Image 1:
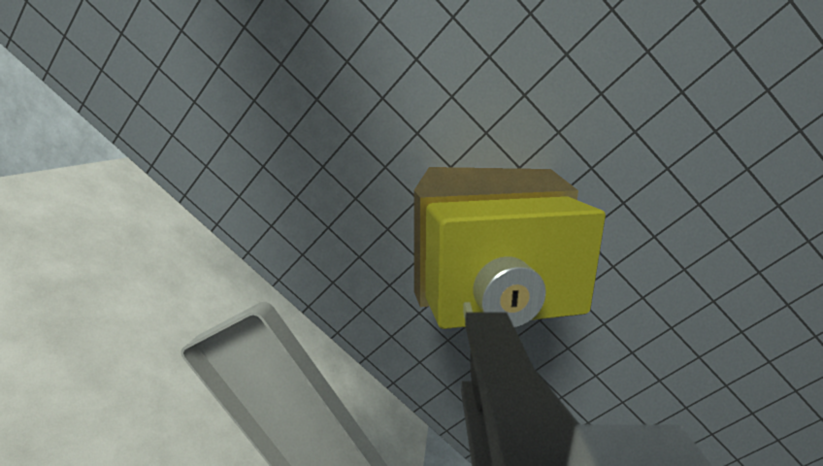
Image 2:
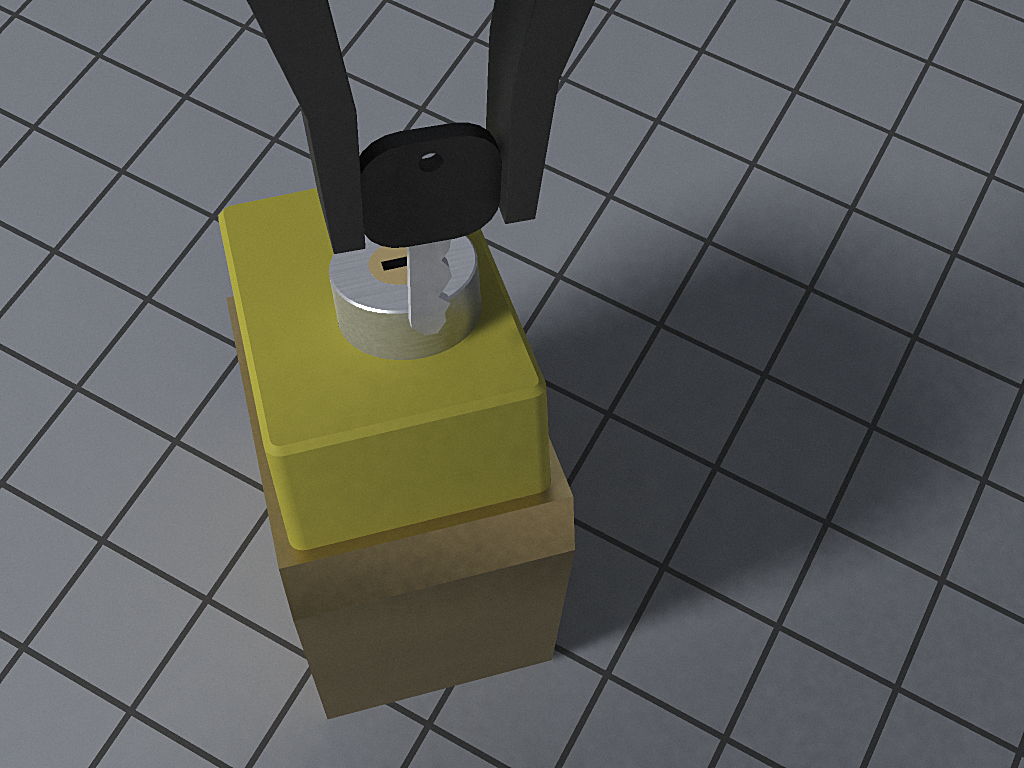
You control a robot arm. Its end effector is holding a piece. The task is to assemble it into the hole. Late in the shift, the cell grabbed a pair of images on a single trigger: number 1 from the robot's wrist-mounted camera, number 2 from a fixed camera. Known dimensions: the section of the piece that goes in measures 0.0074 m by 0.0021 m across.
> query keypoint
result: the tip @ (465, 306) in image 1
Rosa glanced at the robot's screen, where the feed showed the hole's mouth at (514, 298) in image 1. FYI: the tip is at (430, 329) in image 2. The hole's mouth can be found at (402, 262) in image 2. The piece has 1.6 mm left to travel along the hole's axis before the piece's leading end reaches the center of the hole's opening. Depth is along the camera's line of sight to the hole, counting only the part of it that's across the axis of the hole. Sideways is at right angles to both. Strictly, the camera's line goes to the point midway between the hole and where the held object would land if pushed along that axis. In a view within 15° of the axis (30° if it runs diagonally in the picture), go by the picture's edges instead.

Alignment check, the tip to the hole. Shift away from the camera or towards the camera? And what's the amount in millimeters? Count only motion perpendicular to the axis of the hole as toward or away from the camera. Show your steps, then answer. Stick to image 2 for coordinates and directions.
Image 2: tip at (430, 329), hole at (402, 262)
Image 1: tip at (465, 306), hole at (514, 298)
Let g be the gap along the axis, d the offset away from image 2's camera, and s the offset to the right in image 2
s ≈ 3.4 mm
In image 2 it looks -12.8 mm out along the axis: 0.77 g + 0.63 d - 0.01 s = -12.8
In image 1 it looks -17.1 mm across the axis (right is positive): 0.66 d - 0.75 s = -17.1
Solving: g = 1.5 mm, d = -22.0 mm
Answer: Away, 22.0 mm
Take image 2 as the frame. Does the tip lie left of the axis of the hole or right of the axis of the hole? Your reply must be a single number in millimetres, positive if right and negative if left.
3.4
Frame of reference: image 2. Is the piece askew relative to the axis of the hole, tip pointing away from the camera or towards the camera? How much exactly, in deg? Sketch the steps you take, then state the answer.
Tip at (430, 329)
30 mm back along its center line: (429, 216)
If it were straight, that would be at (413, 197)
The difference has a component of 18.5 px towards the camera
At about 3.69 px/mm, that's 18.5 / 3.69 = 5.0 mm
Its rear end leans asin(5.0 / 30) = 10° that way, so its tip points away from the camera
Answer: Away, 10 degrees
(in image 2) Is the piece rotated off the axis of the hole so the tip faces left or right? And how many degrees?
Left, 4 degrees
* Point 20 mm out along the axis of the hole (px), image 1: (537, 323)
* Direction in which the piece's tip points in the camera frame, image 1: [0.00, -0.36, 0.93]
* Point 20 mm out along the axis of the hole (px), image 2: (391, 178)
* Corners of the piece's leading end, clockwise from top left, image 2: (422, 326), (434, 324), (437, 333), (425, 335)
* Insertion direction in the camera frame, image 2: [0.05, 0.71, 0.70]
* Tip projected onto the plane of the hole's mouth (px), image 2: (431, 336)
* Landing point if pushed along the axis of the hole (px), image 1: (464, 304)
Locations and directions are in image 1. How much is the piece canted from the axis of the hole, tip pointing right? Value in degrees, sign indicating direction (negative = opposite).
10
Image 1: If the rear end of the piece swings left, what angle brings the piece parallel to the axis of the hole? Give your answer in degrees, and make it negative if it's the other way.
-10
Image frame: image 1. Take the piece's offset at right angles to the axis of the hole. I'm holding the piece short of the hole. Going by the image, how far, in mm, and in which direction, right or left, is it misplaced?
18.3 mm, left
